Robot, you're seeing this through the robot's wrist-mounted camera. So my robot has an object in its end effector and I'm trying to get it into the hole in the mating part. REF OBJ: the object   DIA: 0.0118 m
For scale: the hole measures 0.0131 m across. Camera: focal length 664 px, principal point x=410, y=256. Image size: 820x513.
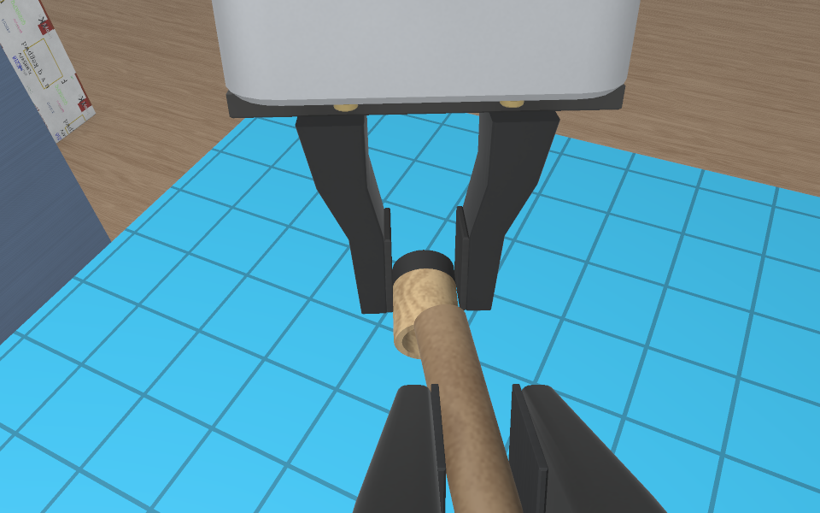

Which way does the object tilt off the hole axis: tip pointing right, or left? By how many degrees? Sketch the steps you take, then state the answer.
Tip at x=440, y=321
30 mm back along its center line: x=471, y=444
If it were straight, that would be at x=450, y=448
The difference has a component of 21.0 px right
At about 5.26 px/mm, that's 21.0 / 5.26 = 4.0 mm
Its tail end leans asin(4.0 / 30) = 8° that way, so its tip points left
Answer: Left, 8°

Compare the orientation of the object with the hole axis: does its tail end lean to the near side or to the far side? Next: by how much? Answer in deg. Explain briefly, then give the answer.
Tip at x=440, y=321
30 mm back along its center line: x=471, y=444
If it were straight, that would be at x=450, y=448
The difference has a component of 1.2 px to the near side
At about 2.41 px/mm, that's 1.2 / 2.41 = 0.5 mm
Its tail end leans asin(0.5 / 30) = 1° that way, so its tip points to the far side
Answer: Near side, 1°

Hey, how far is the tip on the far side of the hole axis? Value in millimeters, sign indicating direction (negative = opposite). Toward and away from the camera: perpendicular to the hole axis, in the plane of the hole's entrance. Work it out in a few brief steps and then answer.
Tip at x=440, y=321, hole at x=427, y=341
Gap along the axis ≈ 9.8 mm
Pushed straight in, it lands at x=437, y=287
Its miss has a component of 53.1 px to the near side
Scale that way ≈ 2.49 px/mm
Offset = 53.1 / 2.49 = 21.3 mm
Answer: -21.3
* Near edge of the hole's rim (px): x=426, y=326
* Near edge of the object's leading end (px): x=438, y=304
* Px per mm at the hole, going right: 3.9
